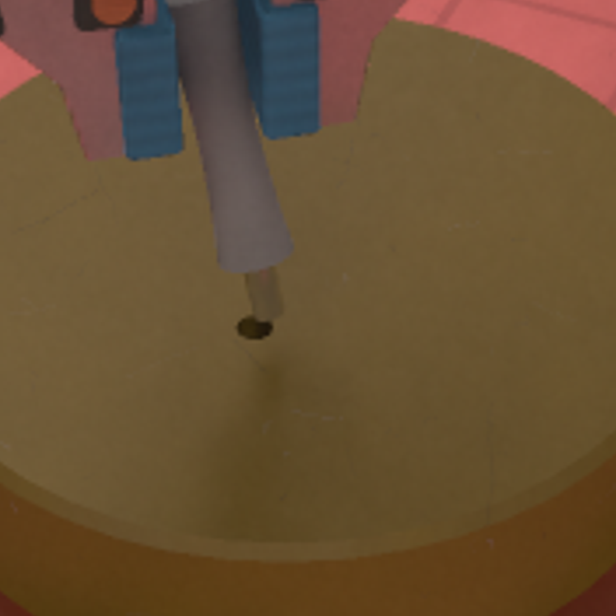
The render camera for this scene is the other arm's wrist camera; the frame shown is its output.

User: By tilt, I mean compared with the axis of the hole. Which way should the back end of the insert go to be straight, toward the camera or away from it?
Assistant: Toward the camera, by 16°.
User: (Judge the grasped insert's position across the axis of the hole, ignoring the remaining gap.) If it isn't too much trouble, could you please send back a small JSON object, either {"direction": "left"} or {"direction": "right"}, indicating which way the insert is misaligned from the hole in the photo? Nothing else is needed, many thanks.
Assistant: {"direction": "right"}
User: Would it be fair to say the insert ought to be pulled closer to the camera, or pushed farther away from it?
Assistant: pushed
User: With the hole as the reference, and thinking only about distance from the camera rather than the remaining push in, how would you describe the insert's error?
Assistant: Closer to the camera than the target
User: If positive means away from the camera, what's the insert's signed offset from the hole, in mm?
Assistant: -2 mm
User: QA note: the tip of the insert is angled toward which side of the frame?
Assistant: Right
